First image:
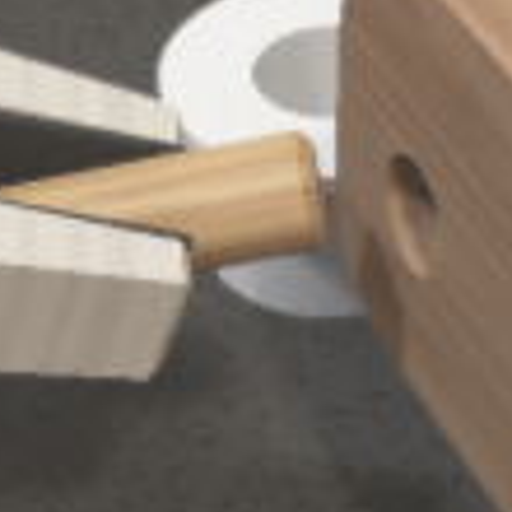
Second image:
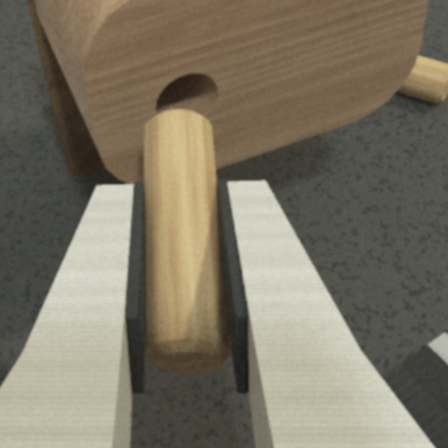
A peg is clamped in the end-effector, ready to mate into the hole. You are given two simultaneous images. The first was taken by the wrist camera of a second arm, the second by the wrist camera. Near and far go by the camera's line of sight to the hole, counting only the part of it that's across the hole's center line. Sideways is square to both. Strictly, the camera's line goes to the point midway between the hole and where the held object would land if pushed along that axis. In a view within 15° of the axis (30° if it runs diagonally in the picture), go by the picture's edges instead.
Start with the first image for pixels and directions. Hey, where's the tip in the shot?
[319, 187]

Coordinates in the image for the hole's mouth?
[413, 215]

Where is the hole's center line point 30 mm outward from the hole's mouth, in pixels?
[47, 318]

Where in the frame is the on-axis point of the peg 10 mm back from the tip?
[192, 212]

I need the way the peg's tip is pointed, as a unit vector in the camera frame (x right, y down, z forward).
[0.96, -0.16, -0.21]

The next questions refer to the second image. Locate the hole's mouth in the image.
[187, 100]

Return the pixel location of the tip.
[177, 124]

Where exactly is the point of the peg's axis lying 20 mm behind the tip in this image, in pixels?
[183, 262]

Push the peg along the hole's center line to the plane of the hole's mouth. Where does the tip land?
[161, 98]

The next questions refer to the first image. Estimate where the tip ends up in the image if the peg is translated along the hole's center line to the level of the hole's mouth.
[393, 166]

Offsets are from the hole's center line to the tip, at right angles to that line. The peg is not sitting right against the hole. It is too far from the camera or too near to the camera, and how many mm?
Too far from the camera, by 1.6 mm.

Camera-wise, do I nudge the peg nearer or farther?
nearer

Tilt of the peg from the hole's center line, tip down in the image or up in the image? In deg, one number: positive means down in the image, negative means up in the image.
4

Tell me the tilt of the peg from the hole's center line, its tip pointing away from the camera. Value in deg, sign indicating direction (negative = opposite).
-23

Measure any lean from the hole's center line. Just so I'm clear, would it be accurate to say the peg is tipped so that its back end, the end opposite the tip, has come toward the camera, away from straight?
No

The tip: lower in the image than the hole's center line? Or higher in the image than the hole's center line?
higher

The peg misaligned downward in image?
No
